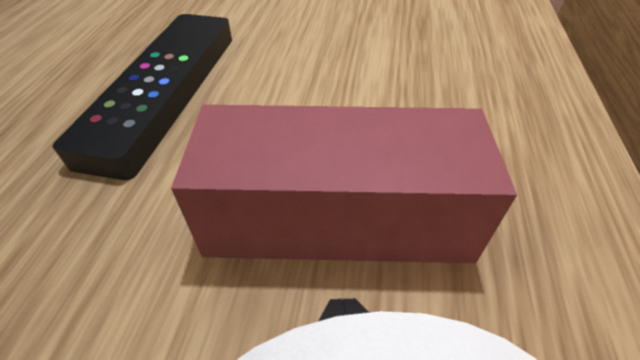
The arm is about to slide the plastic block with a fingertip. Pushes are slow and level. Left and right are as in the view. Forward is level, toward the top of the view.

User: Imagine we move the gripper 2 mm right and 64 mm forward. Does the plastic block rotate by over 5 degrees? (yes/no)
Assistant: no
